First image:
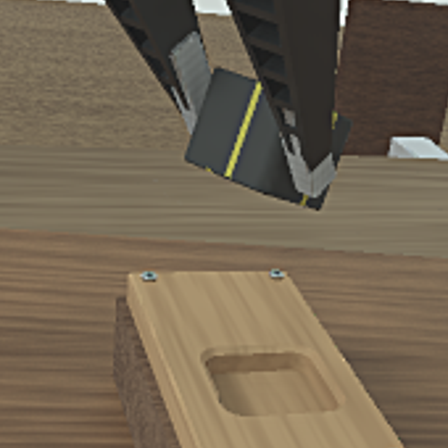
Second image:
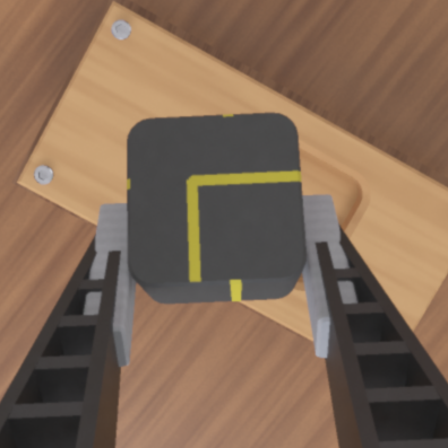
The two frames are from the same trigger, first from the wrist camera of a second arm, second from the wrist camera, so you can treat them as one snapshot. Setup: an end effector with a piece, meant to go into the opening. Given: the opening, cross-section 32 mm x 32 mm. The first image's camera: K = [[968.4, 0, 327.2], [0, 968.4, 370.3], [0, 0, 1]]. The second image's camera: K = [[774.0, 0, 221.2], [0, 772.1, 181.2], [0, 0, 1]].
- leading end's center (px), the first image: x=252, y=186
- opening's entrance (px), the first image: x=271, y=377
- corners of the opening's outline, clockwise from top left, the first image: x=202, y=350, x=307, y=346, x=345, y=406, x=231, y=414
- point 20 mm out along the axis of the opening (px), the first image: x=281, y=314
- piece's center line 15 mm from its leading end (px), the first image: x=272, y=131
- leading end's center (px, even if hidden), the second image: x=218, y=227
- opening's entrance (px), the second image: x=289, y=211
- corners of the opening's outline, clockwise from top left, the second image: x=265, y=129, x=371, y=187, x=311, y=291, x=206, y=234
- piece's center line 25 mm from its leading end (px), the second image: x=214, y=196
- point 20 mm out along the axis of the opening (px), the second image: x=297, y=223
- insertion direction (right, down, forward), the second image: [-0.02, -0.10, 0.99]
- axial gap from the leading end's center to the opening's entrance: 48.9 mm
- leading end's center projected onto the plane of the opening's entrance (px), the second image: x=216, y=197
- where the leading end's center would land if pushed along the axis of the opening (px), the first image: x=233, y=344
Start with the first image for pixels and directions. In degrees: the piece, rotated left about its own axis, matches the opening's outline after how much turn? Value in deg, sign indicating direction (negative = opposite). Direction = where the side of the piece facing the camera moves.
31
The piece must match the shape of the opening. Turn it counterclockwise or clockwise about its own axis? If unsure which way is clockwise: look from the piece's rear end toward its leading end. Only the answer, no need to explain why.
clockwise
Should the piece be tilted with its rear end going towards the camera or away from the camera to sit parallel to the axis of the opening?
towards
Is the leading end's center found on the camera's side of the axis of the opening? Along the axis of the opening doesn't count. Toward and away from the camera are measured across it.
no
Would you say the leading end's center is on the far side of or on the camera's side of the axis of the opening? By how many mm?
far side, 15.4 mm
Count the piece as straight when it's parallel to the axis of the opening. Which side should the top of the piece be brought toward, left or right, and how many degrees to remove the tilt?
Left, 12°
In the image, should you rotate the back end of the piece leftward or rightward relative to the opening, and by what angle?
Leftward, 12°
